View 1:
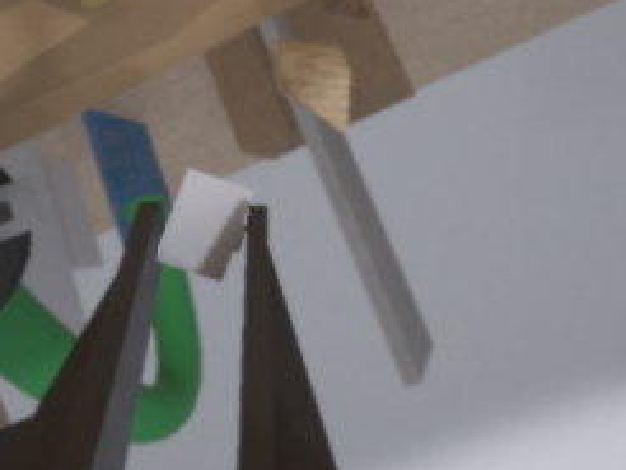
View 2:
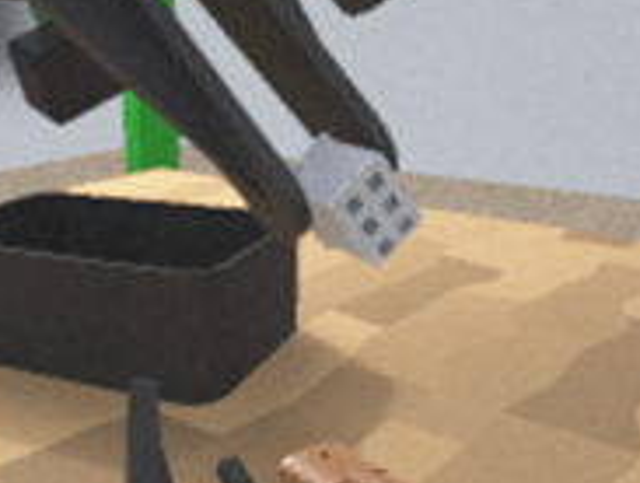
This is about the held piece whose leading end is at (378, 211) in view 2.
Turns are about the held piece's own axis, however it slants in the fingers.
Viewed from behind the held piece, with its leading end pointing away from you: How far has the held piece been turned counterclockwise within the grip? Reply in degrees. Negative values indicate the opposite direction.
-16.3
